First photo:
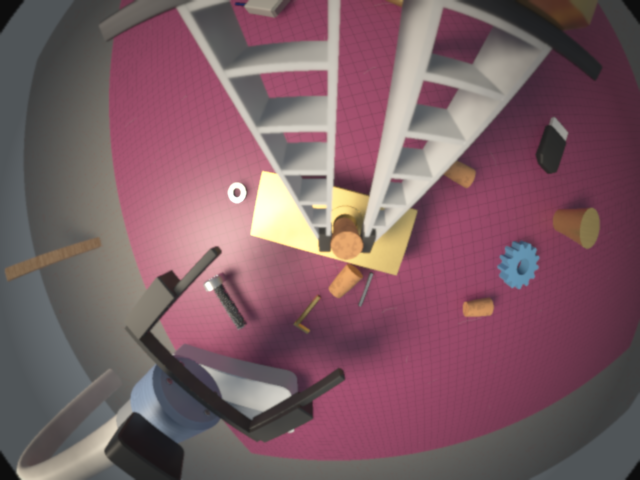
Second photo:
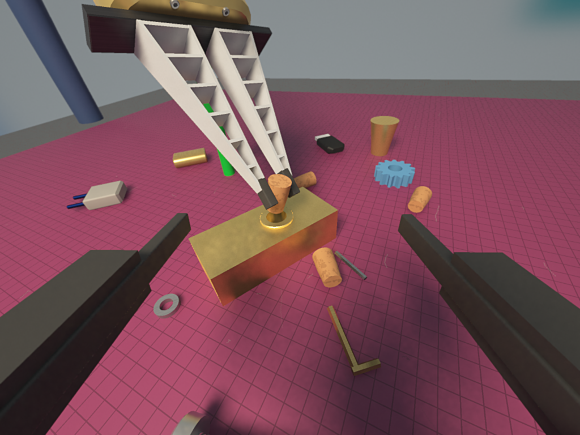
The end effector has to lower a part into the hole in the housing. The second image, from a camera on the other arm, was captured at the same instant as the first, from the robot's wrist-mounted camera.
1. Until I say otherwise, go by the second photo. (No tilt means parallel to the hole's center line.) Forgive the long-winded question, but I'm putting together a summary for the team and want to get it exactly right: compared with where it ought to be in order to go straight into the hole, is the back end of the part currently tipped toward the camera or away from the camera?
Toward

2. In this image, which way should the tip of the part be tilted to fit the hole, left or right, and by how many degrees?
Right, 14 degrees

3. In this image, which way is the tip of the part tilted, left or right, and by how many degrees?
Left, 14 degrees

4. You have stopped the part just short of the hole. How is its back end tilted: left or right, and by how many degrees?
Right, 14°
